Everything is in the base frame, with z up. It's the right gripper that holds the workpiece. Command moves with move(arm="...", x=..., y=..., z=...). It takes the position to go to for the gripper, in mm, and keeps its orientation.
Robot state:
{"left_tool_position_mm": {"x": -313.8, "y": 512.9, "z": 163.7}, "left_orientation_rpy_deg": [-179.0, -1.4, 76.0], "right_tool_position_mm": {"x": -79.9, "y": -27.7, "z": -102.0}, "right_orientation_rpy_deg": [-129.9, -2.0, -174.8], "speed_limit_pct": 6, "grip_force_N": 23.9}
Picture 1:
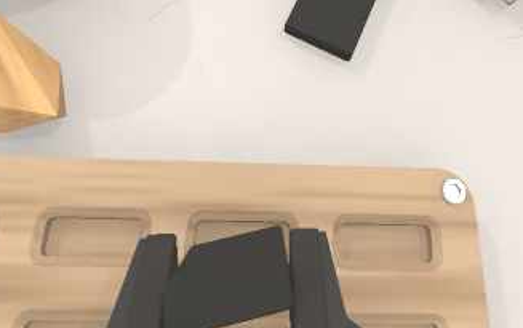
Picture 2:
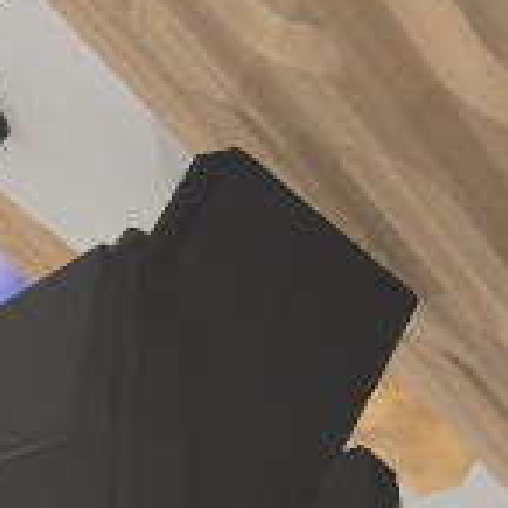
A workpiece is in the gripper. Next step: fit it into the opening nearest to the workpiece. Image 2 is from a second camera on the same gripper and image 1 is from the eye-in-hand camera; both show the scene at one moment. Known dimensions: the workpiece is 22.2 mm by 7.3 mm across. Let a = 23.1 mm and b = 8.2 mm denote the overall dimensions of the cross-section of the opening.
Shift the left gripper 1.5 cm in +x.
move(arm="left", x=-298.8, y=512.9, z=163.7)
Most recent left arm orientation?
[-179.0, -1.4, 76.0]
